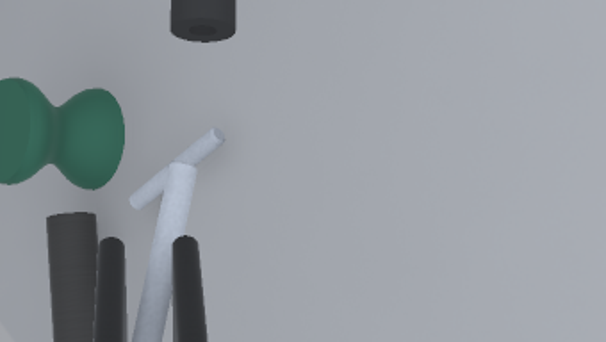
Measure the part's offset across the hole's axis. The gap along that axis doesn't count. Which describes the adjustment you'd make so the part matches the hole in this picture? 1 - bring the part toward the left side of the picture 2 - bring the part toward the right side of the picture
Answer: 2
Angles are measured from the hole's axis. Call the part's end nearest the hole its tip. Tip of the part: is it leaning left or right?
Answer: Right.
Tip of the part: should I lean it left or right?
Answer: Left.
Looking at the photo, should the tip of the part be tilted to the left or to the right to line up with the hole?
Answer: To the left.
